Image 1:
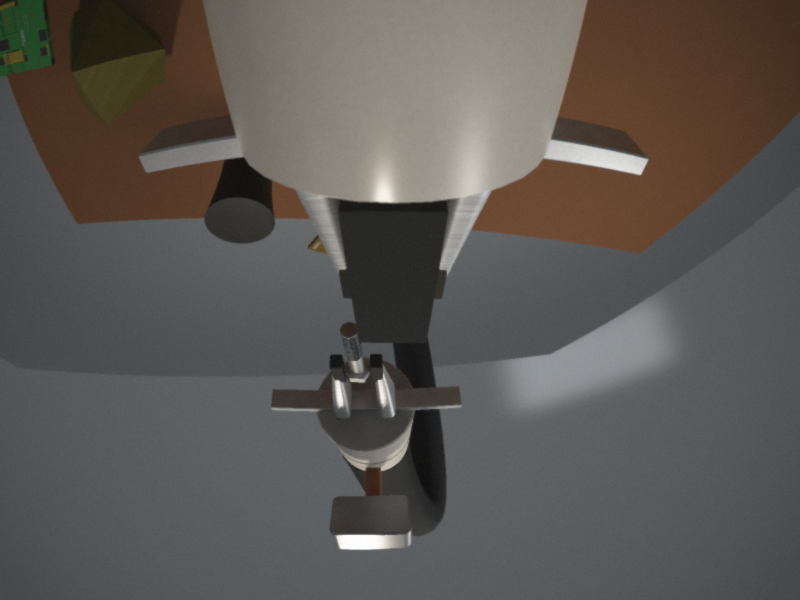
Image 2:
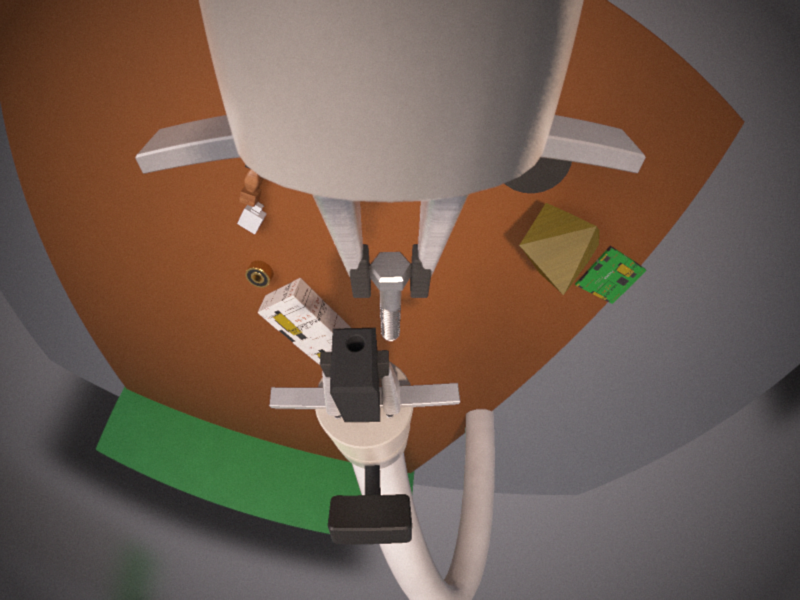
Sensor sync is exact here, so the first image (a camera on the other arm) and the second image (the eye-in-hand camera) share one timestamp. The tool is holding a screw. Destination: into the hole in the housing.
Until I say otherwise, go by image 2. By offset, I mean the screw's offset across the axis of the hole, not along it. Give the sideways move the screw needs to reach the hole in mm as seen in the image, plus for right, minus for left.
-16.5 mm
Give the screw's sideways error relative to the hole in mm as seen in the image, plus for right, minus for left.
+16.5 mm
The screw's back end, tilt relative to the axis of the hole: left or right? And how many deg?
0.0°
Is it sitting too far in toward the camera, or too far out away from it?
Too far in toward the camera
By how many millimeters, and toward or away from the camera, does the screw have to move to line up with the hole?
8.0 mm away from the camera.
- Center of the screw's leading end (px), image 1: (349, 329)
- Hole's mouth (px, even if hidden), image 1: (390, 285)
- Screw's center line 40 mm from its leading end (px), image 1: (357, 368)
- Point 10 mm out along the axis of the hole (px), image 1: (390, 301)
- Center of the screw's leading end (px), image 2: (390, 333)
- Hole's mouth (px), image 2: (355, 343)
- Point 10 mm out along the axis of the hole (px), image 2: (353, 333)
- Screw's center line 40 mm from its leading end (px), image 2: (390, 274)
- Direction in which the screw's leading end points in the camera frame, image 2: [-0.01, 0.57, 0.82]
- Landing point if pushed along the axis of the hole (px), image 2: (390, 354)
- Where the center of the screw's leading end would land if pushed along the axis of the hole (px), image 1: (343, 300)
